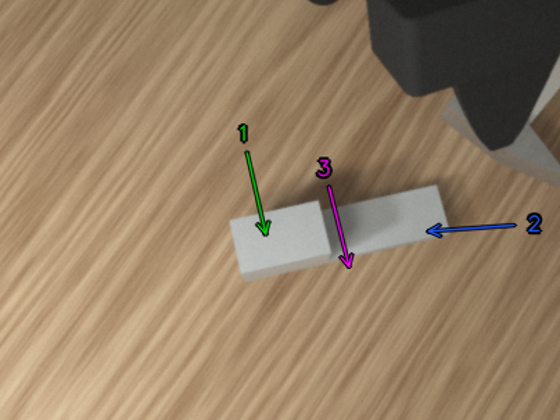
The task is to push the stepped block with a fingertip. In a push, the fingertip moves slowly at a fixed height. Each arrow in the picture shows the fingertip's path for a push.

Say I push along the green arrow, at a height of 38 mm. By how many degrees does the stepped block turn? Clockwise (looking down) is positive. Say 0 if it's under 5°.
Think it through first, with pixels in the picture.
The push goes from [247, 152] to [265, 233].
In the picture, it goes mostly down.
The center of mass is at [311, 237]. Projected to the push's height, it's at [312, 232].
The push's line passes left of the center of mass.
Pushing down, left of the center of mass, turns it counterclockwise.
Answer: -9
